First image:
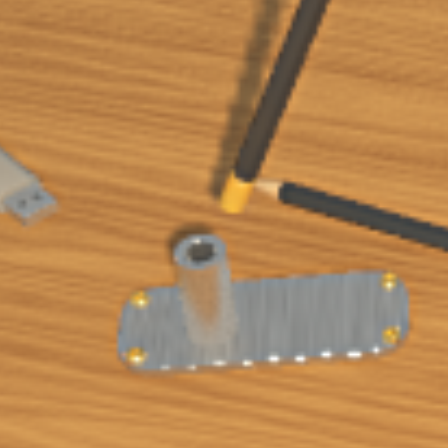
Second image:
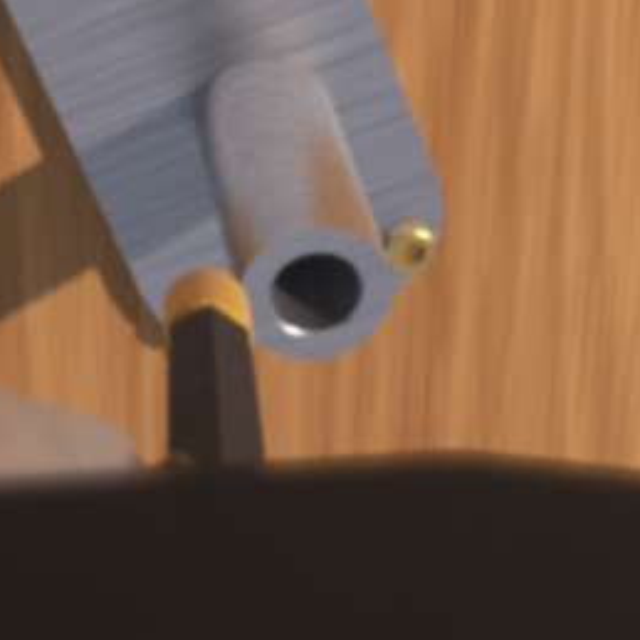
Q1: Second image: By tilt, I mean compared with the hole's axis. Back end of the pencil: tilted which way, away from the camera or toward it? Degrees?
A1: Toward the camera, 22°

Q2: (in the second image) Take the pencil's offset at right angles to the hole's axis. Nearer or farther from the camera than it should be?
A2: nearer

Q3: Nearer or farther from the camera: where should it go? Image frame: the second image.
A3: farther

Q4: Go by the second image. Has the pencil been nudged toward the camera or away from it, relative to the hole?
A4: Toward it

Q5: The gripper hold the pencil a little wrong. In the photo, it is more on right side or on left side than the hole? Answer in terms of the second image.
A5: Left side

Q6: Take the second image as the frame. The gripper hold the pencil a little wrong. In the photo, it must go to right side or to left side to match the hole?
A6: Right side
